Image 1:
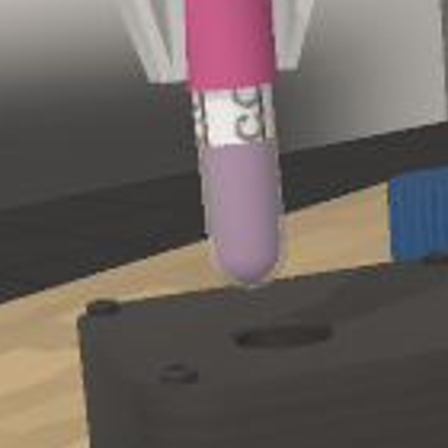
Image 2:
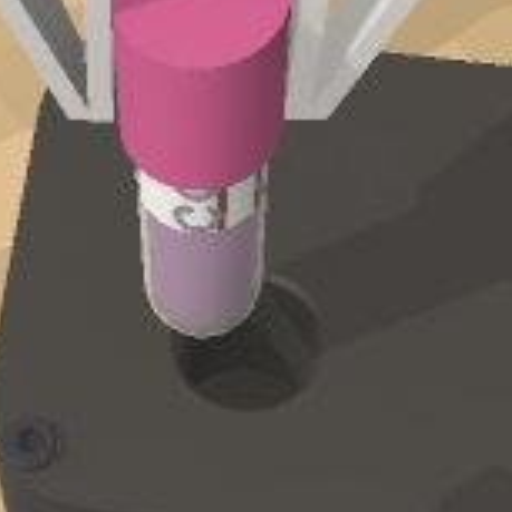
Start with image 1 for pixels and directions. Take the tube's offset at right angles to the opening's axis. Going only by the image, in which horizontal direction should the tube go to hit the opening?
Rightward
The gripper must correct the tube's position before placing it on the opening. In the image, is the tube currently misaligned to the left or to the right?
To the left
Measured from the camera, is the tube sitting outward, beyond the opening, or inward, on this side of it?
Inward
